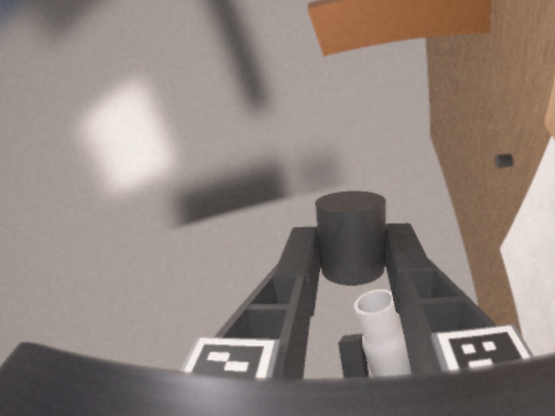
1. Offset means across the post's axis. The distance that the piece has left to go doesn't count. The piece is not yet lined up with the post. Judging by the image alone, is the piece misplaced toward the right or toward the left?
Toward the left
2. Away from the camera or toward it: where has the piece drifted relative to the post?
Toward it
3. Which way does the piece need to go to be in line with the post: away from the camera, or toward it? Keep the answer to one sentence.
It needs to go away from the camera.
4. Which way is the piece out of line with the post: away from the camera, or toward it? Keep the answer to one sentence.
It is out of line toward the camera.
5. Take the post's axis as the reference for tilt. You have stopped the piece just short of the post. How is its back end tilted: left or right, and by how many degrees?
Right, 12°
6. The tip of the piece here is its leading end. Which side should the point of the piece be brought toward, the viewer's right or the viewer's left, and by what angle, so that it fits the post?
The viewer's right, 12°
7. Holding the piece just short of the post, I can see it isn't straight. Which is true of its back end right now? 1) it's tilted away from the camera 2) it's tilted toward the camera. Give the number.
2
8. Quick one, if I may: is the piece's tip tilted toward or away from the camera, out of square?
Away
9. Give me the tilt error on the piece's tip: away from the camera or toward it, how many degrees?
Away from the camera, 3°
